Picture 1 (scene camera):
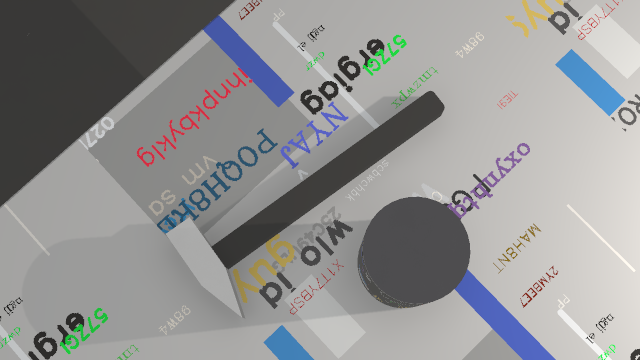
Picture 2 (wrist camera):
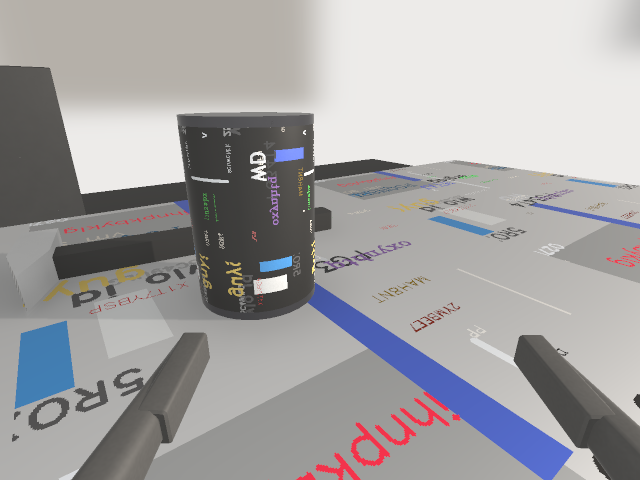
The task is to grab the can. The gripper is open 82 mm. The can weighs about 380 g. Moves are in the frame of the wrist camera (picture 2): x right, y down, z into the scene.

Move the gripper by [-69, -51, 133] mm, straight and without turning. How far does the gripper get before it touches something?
About 135 mm

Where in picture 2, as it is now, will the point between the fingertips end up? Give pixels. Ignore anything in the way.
[229, 204]

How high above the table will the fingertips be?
55 mm

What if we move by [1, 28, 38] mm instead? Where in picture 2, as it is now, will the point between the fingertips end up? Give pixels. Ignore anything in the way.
[352, 389]

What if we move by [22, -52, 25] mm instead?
[419, 171]
